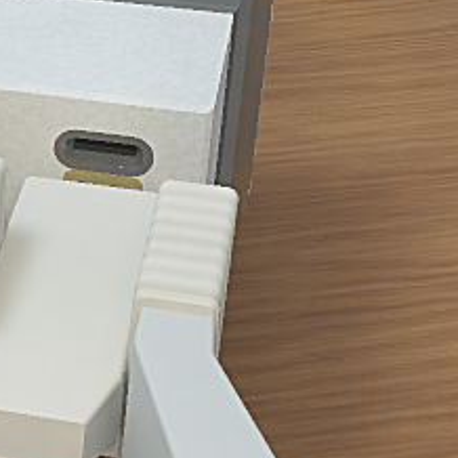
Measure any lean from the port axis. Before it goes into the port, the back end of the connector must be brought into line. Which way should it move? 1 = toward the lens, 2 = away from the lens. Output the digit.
2
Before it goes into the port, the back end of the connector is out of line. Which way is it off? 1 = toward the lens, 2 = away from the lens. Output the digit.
1
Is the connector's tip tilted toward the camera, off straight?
No.
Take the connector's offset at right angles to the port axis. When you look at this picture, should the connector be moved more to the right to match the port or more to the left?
left
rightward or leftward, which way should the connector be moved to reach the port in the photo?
leftward
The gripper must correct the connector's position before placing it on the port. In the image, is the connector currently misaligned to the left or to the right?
To the right
